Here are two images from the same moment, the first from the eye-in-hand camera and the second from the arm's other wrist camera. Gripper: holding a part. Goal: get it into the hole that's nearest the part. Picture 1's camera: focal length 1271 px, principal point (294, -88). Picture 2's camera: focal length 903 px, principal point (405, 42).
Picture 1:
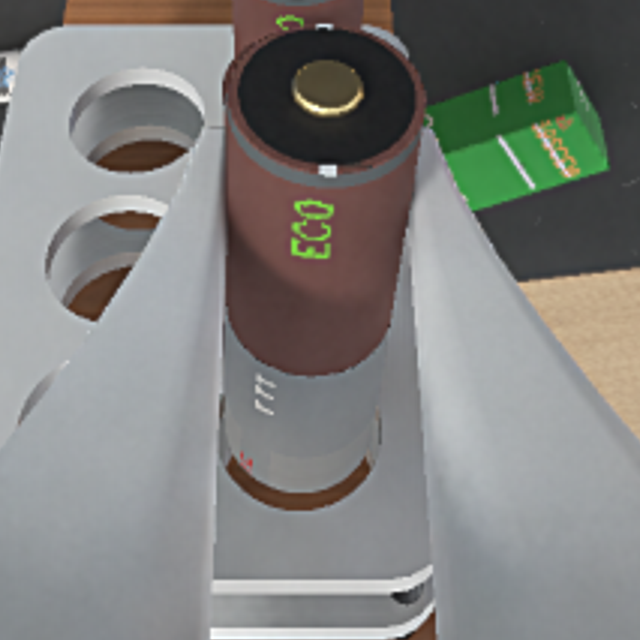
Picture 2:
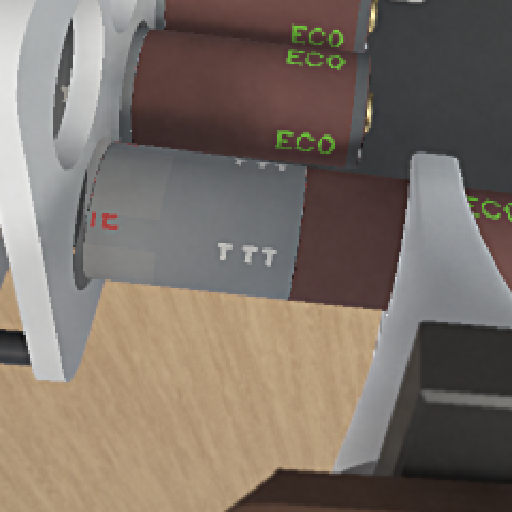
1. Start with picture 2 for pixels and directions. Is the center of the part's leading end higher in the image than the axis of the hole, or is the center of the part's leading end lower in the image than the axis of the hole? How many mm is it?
0.5 mm higher
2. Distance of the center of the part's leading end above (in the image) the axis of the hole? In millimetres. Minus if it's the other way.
0.5
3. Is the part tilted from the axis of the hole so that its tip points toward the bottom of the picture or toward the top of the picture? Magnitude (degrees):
1° up
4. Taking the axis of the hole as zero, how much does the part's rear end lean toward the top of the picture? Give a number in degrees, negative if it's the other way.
-1
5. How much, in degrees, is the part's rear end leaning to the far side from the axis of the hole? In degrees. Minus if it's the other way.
2
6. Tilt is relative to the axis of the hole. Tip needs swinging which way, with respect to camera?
Away from the camera.
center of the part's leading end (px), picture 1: (298, 420)
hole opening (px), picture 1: (298, 426)
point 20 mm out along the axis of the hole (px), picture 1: (298, 352)
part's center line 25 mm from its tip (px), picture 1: (307, 324)
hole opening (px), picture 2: (94, 211)
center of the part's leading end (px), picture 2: (99, 208)
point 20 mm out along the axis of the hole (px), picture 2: (225, 224)
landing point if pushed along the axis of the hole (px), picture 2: (95, 208)
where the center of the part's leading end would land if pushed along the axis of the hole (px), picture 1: (298, 422)
